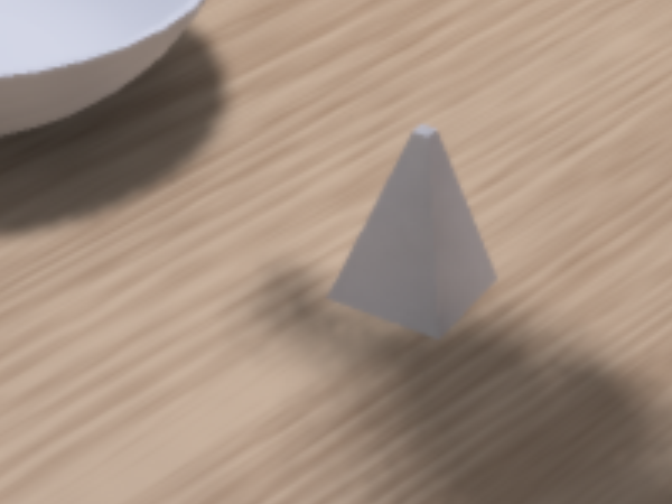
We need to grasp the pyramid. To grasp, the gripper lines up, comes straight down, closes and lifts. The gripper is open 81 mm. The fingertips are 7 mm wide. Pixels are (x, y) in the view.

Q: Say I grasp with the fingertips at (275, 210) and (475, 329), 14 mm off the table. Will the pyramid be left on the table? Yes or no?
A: Yes
